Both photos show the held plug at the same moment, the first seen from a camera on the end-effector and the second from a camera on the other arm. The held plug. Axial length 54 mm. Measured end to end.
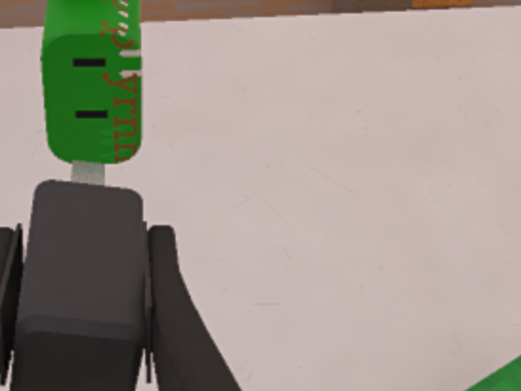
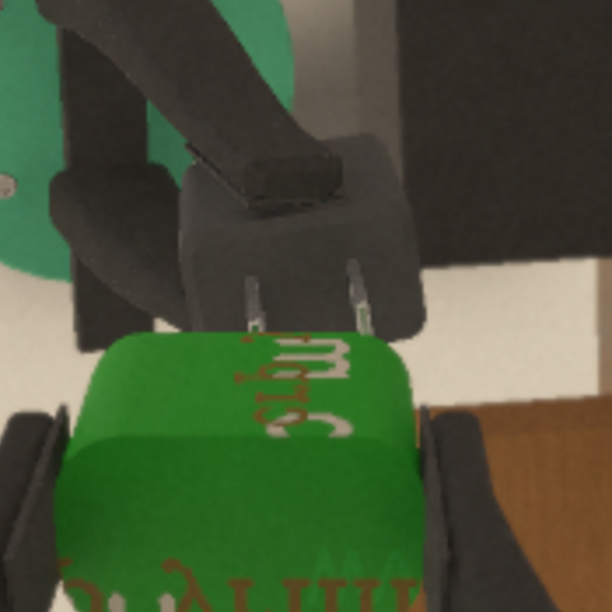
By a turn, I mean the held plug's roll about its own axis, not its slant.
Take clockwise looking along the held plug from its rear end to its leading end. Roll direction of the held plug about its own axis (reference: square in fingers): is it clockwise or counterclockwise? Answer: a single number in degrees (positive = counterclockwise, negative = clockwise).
-9
